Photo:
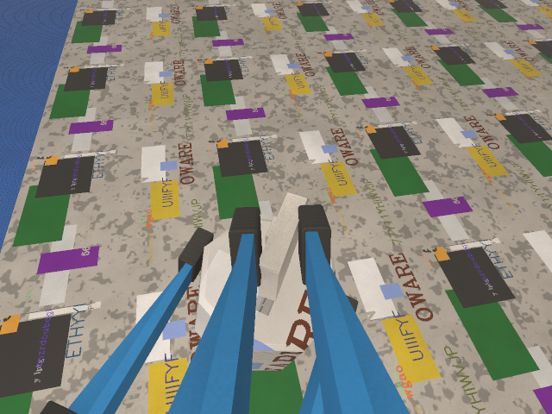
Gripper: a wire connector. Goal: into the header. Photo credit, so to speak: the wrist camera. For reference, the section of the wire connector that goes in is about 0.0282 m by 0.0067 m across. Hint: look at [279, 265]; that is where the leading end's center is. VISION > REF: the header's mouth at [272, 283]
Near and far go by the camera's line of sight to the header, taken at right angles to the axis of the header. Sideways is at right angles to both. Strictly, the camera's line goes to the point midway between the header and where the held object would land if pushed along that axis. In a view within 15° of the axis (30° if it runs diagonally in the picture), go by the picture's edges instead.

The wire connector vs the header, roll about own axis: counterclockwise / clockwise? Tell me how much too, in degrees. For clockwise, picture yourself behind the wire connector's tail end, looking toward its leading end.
2° counterclockwise

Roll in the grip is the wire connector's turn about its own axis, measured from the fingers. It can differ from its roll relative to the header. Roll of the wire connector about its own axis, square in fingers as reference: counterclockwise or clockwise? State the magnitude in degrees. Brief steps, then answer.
Across its leading end, its midline runs from [271, 262] to [287, 268]
Square in the fingers, that would run from [270, 265] to [288, 265]
So it's rolled about 21° clockwise
Final answer: 21° clockwise

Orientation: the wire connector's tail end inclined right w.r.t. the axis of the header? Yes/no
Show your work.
Leading end at [279, 265]
20 mm back along its center line: [282, 239]
If it were straight, that would be at [292, 240]
The difference has a component of 9.6 px left
At about 2.94 px/mm, that's 9.6 / 2.94 = 3.3 mm
Its tail end leans asin(3.3 / 20) = 9° that way, so its leading end points right
Final answer: no

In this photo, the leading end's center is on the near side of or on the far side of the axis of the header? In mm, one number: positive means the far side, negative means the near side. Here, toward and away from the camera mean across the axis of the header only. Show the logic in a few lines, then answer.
Leading end at [279, 265], header at [272, 283]
Gap along the axis ≈ 23.2 mm
Pushed straight in, it lands at [267, 288]
Its miss has a component of 7.0 px to the near side
Scale that way ≈ 2.1 px/mm
Offset = 7.0 / 2.1 = 3.3 mm
Final answer: -3.3
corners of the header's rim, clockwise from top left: [276, 253], [291, 260], [268, 316], [252, 308]
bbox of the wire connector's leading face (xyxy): [258, 233, 298, 301]
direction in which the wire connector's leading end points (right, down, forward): [-0.04, 0.58, 0.82]
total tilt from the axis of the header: 10°
